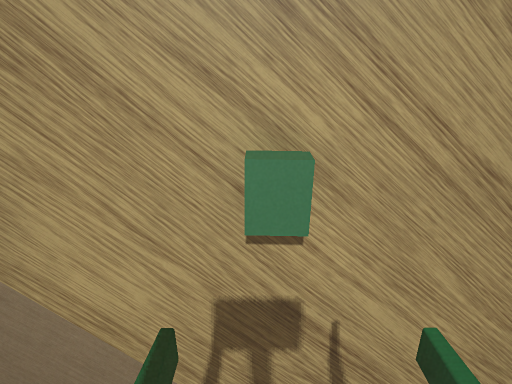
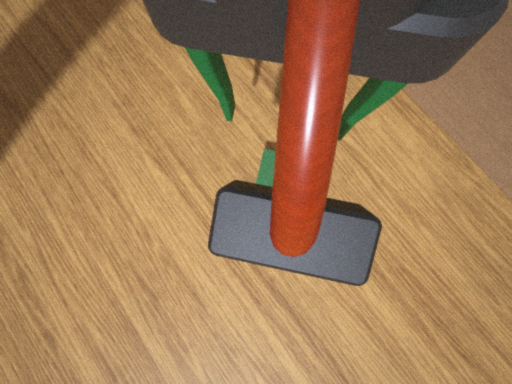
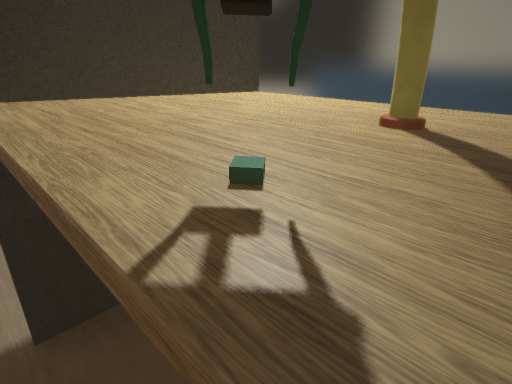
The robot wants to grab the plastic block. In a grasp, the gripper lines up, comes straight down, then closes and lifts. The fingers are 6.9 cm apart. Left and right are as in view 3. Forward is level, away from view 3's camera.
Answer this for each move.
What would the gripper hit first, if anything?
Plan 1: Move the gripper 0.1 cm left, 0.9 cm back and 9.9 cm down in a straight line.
The table
